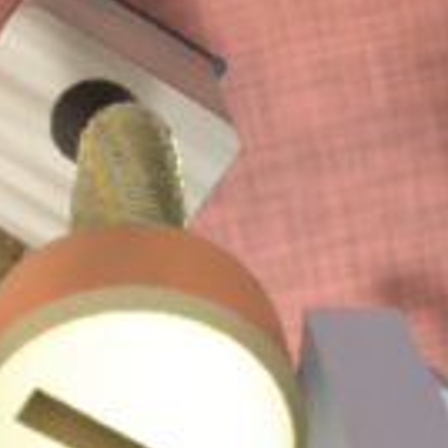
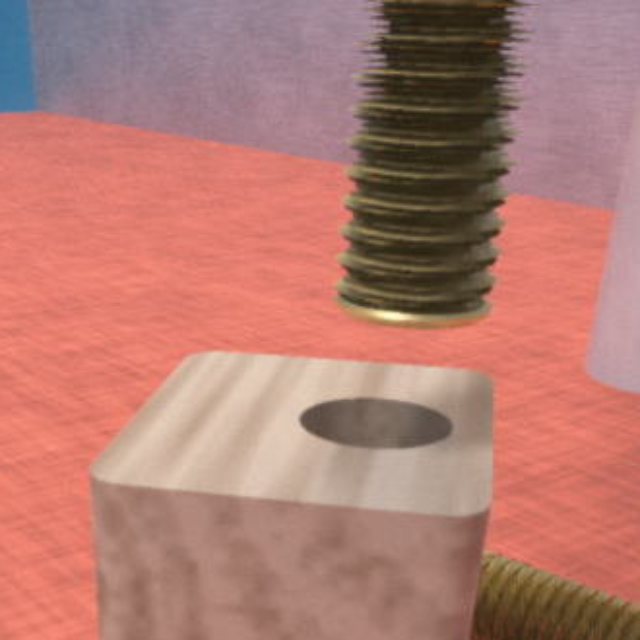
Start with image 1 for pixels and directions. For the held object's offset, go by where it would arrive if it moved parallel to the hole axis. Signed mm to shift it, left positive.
6.8 mm
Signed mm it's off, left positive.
-6.8 mm
